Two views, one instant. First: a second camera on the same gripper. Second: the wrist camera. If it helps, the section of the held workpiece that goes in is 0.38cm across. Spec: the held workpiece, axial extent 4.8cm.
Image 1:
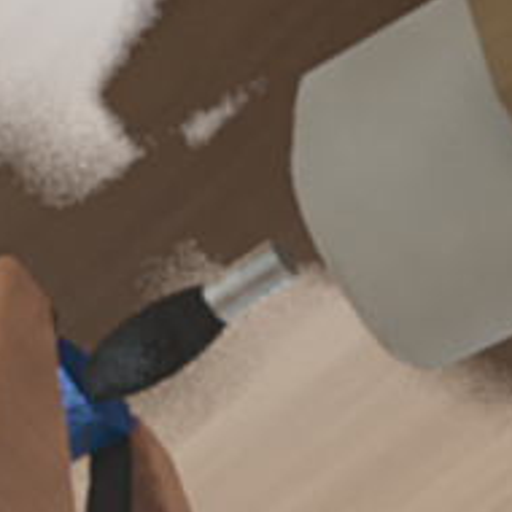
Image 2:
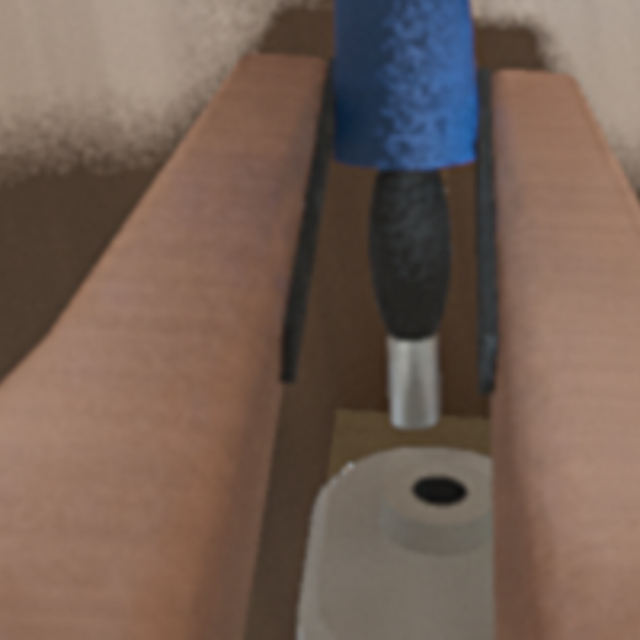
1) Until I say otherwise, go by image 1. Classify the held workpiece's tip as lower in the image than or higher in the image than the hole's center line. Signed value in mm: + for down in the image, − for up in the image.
1.5
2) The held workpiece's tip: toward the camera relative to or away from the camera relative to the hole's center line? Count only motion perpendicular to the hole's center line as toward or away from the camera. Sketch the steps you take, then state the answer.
Image 1: tip at (285, 257), hole at (324, 214)
Image 2: tip at (415, 416), hole at (439, 490)
Let g be the gap along the axis, d the offset away from image 1's camera, and s the offset downward in image 1
s ≈ 1.5 mm
In image 1 it looks 4.5 mm out along the axis: 0.97 g - 0.24 d = 4.5
In image 2 it looks 5.1 mm out along the axis: 0.86 g + 0.47 d - 0.22 s = 5.1
Solving: g = 5.2 mm, d = 2.1 mm
=> Away
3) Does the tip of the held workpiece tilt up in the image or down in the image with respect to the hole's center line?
Up
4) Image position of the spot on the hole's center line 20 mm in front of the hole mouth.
(118, 326)
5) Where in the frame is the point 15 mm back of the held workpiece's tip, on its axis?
(145, 349)
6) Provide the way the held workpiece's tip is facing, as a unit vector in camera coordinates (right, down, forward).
[0.75, -0.55, -0.37]
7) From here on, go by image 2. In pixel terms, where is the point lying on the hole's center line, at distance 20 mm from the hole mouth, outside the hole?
(459, 242)
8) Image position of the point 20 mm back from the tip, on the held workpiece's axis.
(407, 167)
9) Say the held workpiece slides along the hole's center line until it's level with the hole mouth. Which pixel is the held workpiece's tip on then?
(410, 478)
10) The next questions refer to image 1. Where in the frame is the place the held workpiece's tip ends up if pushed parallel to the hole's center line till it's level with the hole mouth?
(339, 228)
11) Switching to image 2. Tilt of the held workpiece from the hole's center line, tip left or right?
Right
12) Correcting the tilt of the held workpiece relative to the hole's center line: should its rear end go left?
No
